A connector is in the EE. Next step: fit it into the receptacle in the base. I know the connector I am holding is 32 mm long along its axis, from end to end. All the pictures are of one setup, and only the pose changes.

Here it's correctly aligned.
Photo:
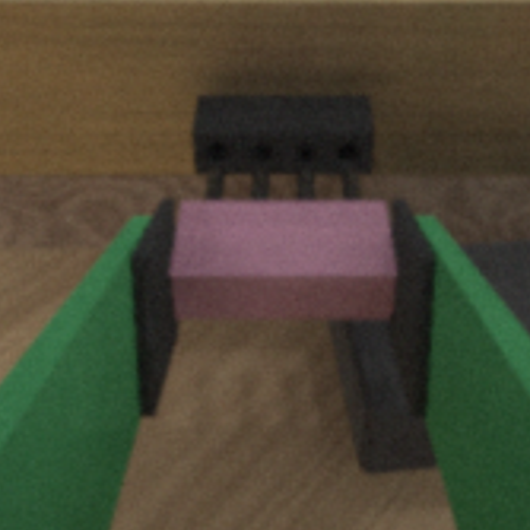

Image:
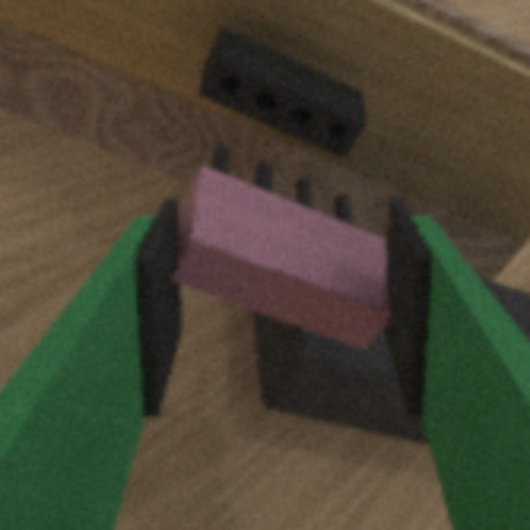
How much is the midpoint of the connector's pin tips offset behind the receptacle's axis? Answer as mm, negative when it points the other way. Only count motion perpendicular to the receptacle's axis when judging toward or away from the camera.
0

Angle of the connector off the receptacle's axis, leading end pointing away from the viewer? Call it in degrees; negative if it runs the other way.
0

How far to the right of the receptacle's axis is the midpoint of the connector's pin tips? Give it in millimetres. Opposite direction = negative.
0

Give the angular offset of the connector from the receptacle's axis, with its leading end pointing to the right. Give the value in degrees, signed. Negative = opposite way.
0

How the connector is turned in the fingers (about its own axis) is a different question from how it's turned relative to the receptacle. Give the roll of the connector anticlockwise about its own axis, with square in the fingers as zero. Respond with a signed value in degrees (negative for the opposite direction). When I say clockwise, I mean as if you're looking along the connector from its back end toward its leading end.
-27
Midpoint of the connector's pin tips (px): [283, 176]

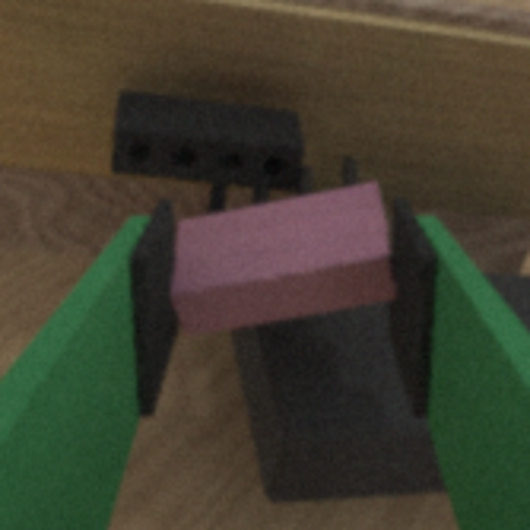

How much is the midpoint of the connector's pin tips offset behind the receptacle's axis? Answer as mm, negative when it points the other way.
4

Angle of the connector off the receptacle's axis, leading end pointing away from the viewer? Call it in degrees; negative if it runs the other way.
-2

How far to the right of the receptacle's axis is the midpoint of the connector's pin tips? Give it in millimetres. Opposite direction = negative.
13

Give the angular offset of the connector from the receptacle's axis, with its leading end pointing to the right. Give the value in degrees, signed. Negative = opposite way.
5

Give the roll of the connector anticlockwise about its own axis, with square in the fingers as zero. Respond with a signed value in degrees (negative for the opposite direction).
14
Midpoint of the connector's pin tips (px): [283, 176]

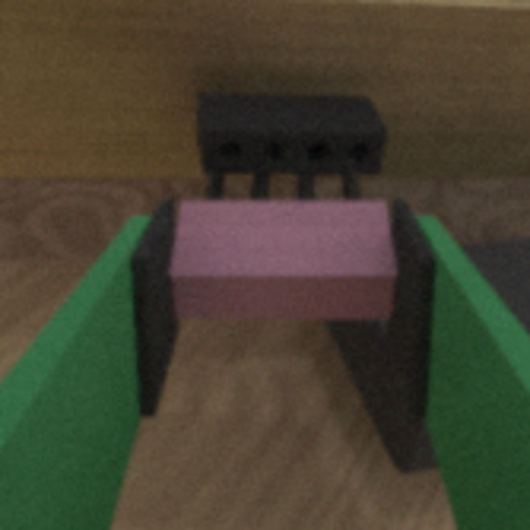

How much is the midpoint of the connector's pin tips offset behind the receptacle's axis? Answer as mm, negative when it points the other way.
1

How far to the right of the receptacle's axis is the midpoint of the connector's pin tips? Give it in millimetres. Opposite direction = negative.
-4

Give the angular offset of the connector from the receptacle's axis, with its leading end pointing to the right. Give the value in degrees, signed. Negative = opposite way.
10

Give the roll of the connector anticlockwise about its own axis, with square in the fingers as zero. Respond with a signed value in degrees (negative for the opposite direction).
0
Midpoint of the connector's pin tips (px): [283, 176]

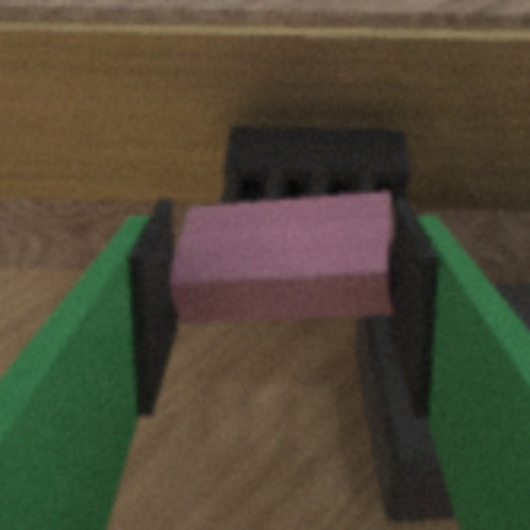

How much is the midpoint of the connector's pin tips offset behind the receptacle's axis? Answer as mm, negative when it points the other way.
-5

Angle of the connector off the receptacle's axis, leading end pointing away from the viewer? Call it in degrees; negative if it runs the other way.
-2

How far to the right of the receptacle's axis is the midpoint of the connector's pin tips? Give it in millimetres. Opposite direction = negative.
-3

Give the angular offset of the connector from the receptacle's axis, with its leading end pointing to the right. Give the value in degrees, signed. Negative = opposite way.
4

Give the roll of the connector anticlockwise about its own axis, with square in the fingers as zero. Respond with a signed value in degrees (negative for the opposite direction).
11
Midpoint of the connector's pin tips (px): [299, 172]

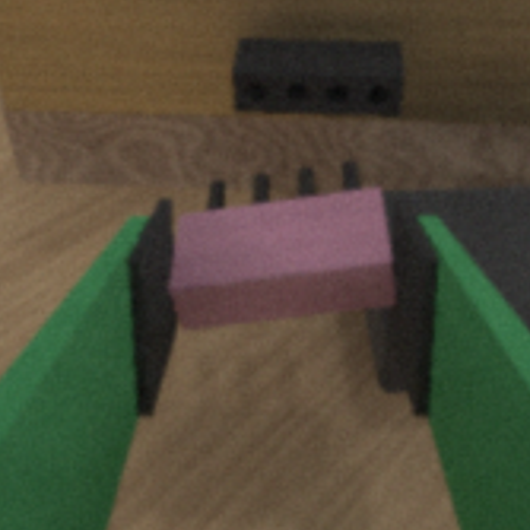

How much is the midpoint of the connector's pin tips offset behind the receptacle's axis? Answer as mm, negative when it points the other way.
4

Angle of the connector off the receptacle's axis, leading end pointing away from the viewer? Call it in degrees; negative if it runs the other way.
2

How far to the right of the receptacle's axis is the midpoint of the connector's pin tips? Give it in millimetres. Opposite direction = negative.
-5

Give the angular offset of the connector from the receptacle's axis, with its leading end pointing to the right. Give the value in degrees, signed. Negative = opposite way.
-3

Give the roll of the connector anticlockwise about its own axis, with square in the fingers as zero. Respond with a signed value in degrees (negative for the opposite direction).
10
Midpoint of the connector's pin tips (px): [283, 176]

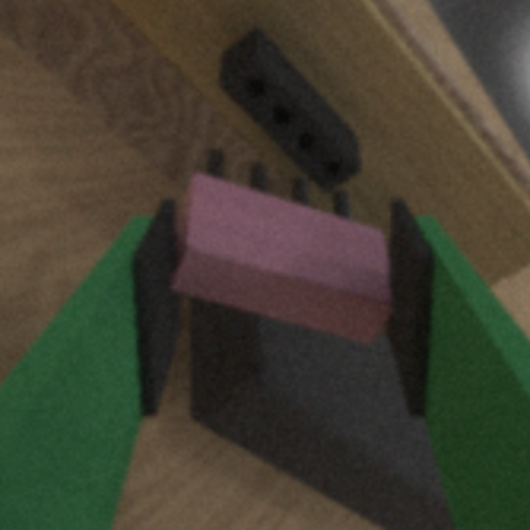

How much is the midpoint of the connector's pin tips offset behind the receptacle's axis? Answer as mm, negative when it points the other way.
-2

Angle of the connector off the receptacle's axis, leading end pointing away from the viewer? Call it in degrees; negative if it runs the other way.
0

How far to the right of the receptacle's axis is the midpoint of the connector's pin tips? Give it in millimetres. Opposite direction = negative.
-3

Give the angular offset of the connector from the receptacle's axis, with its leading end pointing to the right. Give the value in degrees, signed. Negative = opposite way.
-1

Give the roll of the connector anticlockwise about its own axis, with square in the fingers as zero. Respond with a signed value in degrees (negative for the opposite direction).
-22
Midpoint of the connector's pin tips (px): [279, 176]

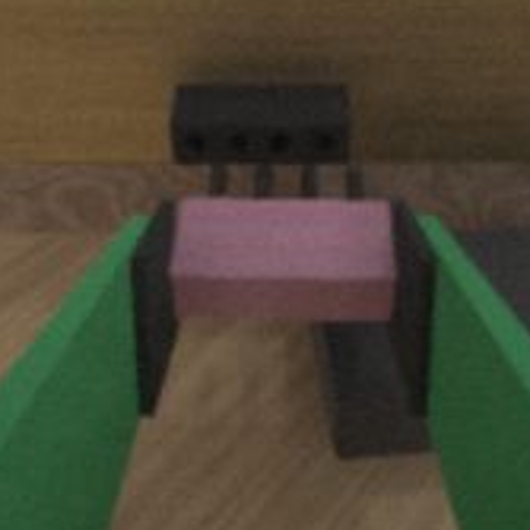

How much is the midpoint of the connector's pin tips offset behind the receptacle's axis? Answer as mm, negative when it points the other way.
0

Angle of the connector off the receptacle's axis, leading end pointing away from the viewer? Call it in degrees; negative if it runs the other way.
0

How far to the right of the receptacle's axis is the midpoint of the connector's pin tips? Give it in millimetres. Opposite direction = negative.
5

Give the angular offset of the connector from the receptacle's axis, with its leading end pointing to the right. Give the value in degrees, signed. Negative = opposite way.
1

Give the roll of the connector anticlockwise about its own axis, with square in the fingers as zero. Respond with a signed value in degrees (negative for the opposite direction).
0
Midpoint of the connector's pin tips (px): [286, 172]
